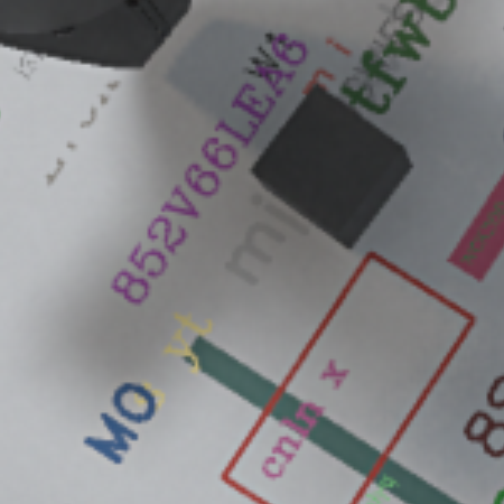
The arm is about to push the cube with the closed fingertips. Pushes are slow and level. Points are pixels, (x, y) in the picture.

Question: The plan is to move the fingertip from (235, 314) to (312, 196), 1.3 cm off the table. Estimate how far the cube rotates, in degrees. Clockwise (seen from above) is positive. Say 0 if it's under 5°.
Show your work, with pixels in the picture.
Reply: In the picture, it goes mostly up.
The center of mass is at (333, 168).
The push's line passes through the center of mass.
Pushing up, through the center of mass, slides it with almost no turn.
Answer: 0
